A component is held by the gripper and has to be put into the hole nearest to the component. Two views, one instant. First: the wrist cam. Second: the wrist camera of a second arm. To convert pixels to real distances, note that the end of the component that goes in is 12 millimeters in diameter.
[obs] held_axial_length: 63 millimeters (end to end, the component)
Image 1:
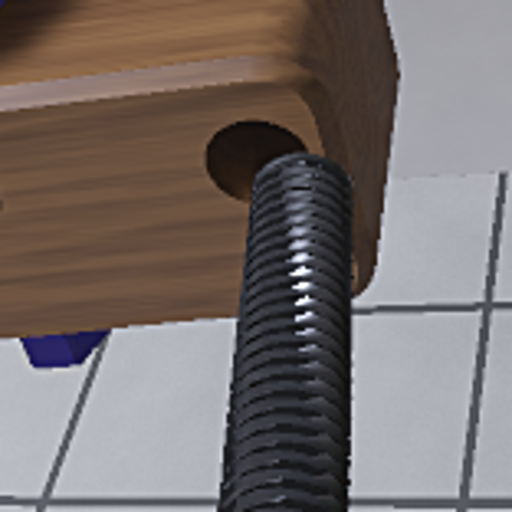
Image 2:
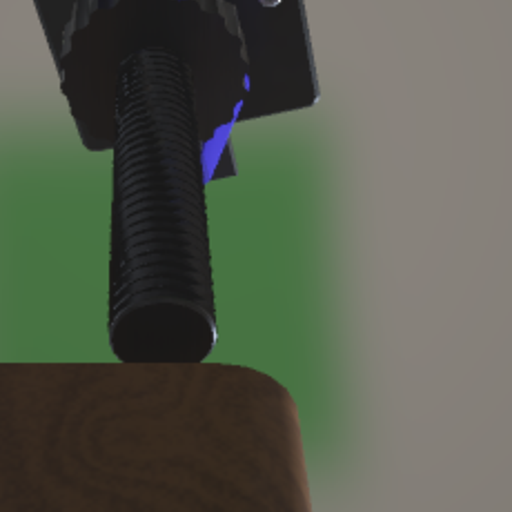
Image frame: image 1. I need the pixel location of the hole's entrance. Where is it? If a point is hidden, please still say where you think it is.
[258, 163]
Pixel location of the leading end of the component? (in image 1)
[303, 189]
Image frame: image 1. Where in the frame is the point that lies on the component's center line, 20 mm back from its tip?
[294, 326]
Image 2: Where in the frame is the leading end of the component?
[162, 339]
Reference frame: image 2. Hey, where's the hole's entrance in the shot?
[161, 422]
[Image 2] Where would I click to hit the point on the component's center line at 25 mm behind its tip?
[158, 193]
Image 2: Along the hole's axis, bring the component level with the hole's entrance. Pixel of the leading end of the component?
[162, 378]
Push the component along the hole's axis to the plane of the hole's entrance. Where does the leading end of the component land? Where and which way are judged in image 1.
[309, 156]
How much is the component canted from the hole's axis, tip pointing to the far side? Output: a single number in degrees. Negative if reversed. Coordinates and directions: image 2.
+5
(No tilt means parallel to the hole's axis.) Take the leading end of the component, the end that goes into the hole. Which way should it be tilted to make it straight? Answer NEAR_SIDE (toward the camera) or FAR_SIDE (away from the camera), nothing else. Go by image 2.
NEAR_SIDE
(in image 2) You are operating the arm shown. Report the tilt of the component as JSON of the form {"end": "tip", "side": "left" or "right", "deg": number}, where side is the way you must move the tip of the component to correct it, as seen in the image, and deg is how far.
{"end": "tip", "side": "left", "deg": 2}
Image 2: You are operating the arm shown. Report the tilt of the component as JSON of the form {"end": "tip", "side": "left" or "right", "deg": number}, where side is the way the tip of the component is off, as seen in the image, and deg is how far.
{"end": "tip", "side": "right", "deg": 2}
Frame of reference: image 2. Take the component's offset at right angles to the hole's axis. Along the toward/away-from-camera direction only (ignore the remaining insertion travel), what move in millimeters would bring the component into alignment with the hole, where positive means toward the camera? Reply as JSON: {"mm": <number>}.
{"mm": -6}
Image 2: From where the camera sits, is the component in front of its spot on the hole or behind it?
in front
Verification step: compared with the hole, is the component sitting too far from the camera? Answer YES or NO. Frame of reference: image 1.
NO
